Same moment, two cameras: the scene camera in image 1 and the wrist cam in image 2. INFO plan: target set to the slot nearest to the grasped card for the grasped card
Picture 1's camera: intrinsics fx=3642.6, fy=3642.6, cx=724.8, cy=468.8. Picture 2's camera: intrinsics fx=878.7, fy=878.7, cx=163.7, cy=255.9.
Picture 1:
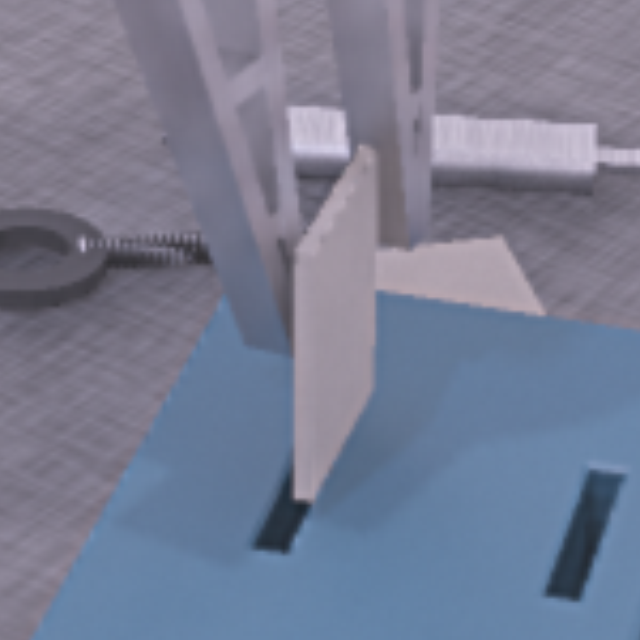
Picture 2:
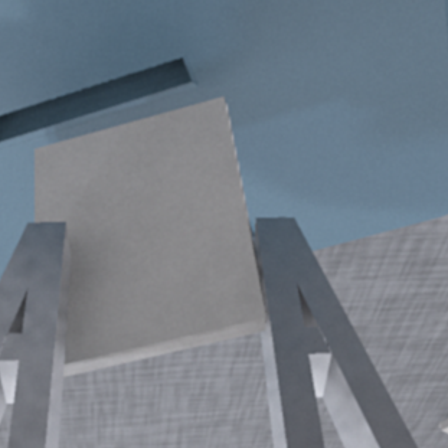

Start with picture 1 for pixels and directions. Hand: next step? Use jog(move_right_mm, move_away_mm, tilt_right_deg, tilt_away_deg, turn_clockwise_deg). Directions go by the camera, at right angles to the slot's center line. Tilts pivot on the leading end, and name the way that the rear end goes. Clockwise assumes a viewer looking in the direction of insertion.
jog(-3.8, -3.6, 0, 0, -2)
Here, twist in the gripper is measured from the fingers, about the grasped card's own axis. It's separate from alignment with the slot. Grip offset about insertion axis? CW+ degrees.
-15.5°
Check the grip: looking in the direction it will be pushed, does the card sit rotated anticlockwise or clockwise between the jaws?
It sits rotated anticlockwise between the jaws.
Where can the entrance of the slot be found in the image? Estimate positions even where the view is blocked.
[300, 483]
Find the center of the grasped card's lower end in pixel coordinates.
[334, 443]
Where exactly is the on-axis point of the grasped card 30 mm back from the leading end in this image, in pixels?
[337, 213]
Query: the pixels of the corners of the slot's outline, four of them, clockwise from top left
[312, 420], [346, 425], [287, 551], [250, 545]
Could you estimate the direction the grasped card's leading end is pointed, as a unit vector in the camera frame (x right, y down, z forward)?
[-0.07, 0.83, 0.55]
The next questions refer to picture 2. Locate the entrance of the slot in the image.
[87, 105]
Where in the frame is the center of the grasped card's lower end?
[130, 128]
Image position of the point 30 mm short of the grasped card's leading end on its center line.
[149, 335]
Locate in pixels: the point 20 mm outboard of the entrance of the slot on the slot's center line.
[93, 231]
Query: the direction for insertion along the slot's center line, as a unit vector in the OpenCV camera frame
[-0.09, -0.79, 0.61]
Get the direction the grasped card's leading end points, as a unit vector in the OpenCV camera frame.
[-0.09, -0.79, 0.61]
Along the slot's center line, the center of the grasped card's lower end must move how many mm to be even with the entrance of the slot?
3 mm
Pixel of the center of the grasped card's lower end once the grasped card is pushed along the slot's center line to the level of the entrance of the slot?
[128, 110]
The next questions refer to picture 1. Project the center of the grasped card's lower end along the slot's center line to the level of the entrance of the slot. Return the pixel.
[334, 466]
